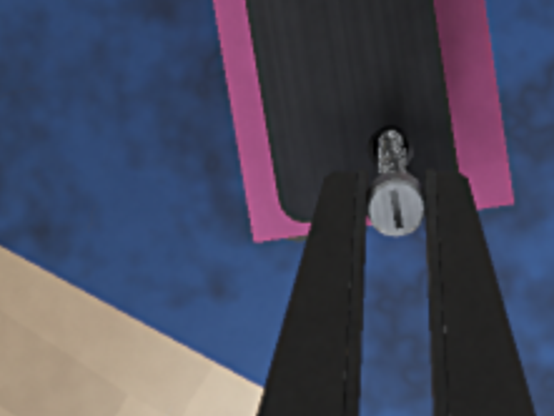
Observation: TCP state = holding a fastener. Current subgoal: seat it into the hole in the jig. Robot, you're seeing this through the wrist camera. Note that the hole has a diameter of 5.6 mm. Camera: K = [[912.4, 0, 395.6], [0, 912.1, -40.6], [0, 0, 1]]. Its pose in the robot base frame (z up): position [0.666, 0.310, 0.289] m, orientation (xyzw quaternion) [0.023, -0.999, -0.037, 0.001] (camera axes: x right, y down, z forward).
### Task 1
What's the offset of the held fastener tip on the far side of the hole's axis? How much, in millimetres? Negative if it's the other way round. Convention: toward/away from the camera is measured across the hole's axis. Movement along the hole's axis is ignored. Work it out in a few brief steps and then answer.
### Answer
Leading end at (390, 142), hole at (390, 148)
Gap along the axis ≈ 1.2 mm
Pushed straight in, it lands at (390, 140)
Its miss has a component of 8.5 px toward the camera
Scale that way ≈ 6.3 px/mm
Offset = 8.5 / 6.3 = 1.3 mm
Answer: -1.3
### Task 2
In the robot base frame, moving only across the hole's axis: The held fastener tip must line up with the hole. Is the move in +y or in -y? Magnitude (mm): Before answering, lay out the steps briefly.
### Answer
Move right ≈ 0.0 mm, along [-1.00, -0.02, 0.00]
Move away from the camera ≈ 1.3 mm, along [-0.02, 1.00, 0.00]
y: 0.0 × -0.02 + 1.3 × 1.0 = 1.3 mm
Answer: 1.3 mm +y
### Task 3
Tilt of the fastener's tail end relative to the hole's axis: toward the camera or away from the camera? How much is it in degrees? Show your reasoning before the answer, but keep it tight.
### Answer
If it were straight, the fastener would be seen about 16° from end-on
It's seen about 19° from end-on
Its tail end leans 19 - 16 = 3° away from the camera, so its leading end points toward the camera
Answer: 3° away
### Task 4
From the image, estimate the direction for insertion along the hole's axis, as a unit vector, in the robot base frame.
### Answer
[0.00, 0.00, -1.00]
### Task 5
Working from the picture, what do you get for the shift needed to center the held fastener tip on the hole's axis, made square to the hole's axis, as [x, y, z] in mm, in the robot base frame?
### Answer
[0.0, 1.3, 0.0]
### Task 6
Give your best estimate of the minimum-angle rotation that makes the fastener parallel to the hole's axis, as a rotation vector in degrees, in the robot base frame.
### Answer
[3, 2, 0]
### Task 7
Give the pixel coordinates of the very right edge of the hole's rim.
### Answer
(408, 149)
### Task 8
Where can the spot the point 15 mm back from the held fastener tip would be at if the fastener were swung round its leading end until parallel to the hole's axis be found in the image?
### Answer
(389, 172)
